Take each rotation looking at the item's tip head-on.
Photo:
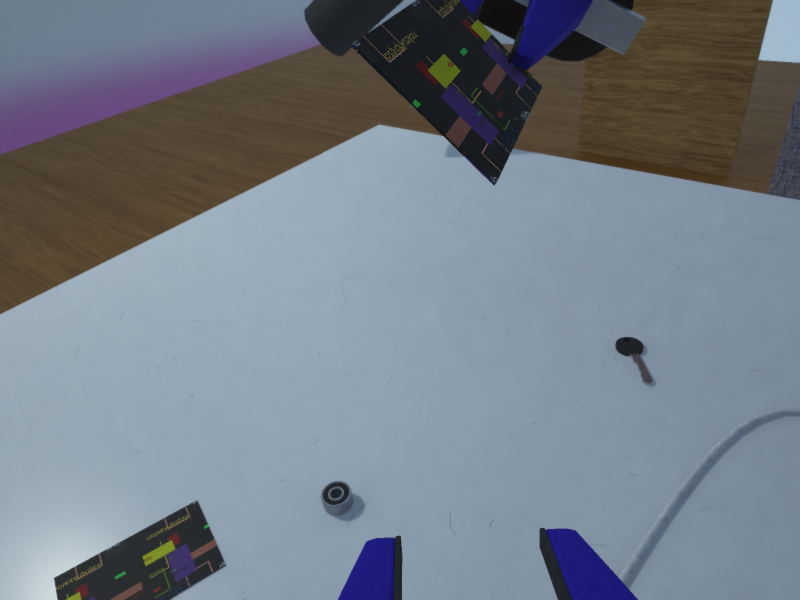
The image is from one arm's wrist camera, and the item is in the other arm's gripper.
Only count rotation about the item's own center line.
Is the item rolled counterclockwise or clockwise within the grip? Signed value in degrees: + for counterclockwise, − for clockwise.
-17
